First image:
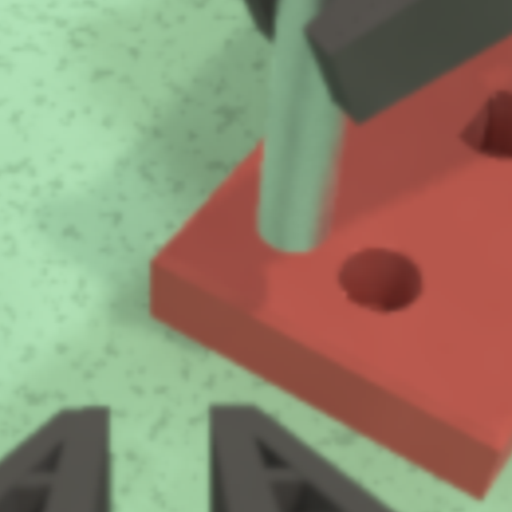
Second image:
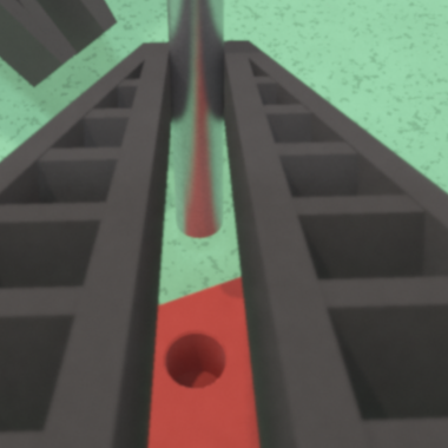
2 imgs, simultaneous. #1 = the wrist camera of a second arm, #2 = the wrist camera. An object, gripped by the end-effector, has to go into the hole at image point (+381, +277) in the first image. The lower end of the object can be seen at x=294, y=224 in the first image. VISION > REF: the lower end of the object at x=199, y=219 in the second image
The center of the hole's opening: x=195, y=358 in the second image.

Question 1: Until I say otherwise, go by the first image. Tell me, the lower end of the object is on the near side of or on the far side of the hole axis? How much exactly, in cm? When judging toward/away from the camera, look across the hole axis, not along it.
1.01 cm to the near side

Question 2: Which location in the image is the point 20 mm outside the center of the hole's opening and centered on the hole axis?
x=403, y=171

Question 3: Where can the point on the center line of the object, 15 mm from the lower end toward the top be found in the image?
x=305, y=132

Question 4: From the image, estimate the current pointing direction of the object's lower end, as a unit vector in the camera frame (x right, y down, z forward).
[-0.03, 0.59, 0.81]

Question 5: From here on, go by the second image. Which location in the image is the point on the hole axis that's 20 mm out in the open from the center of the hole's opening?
x=193, y=286

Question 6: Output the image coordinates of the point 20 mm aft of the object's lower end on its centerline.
x=198, y=138

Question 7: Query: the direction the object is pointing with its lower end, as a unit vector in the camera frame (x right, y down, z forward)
[0.00, 0.83, 0.55]

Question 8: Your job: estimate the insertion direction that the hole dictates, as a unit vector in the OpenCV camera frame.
[0.00, 0.83, 0.55]

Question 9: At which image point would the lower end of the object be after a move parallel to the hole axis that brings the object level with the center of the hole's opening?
x=200, y=287

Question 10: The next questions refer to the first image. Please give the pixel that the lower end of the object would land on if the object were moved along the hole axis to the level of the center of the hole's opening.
x=281, y=323
